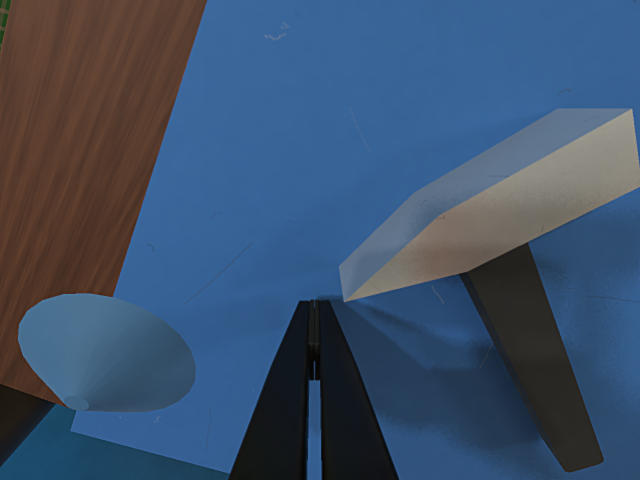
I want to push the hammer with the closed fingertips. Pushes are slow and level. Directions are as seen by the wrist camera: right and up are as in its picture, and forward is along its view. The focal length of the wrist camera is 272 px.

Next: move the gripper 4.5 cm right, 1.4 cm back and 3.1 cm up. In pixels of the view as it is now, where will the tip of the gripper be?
[443, 238]

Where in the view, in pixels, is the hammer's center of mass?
[488, 231]

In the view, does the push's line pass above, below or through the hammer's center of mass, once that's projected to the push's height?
Above it

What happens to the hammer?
It slides, and turns clockwise by about 20° (seen from above).
